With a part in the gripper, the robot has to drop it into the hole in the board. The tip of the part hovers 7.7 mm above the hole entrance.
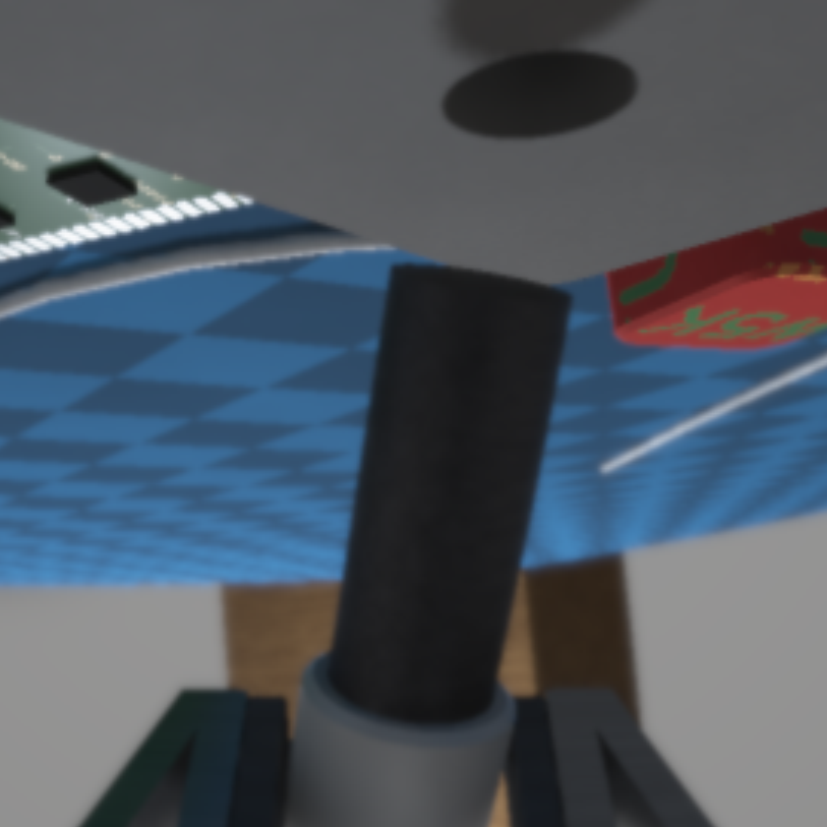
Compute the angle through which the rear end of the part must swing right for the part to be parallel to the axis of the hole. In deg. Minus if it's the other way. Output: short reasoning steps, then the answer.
Tip at (482,281)
20 mm back along its center line: (407,702)
If it were straight, that would be at (531,760)
The difference has a component of 133.5 px left
At about 23.12 px/mm, that's 133.5 / 23.12 = 5.8 mm
Its rear end leans asin(5.8 / 20) = 17° that way, so its tip points right
=> +17
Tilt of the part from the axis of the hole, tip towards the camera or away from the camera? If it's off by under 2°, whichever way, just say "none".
towards
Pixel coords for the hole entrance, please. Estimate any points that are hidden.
(540,97)
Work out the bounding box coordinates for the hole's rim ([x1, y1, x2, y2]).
[441, 50, 638, 138]
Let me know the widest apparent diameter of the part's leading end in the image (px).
184
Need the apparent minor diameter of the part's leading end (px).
22
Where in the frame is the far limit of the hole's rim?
(543,137)
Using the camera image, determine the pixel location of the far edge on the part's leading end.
(494,272)
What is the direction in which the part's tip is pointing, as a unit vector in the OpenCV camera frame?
[0.16, -0.98, -0.14]
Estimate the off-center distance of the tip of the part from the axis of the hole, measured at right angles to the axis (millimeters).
3.7
